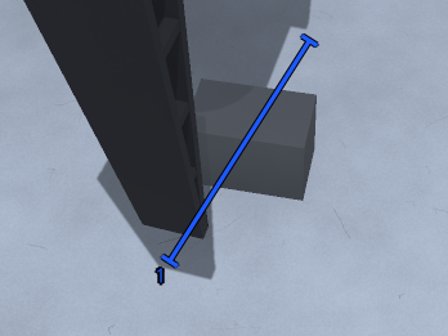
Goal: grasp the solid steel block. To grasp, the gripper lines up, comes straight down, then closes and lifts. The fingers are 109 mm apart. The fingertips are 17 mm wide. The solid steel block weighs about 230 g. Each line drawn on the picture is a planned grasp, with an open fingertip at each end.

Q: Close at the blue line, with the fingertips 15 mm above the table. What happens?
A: It's held firmly, and lifts cleanly.
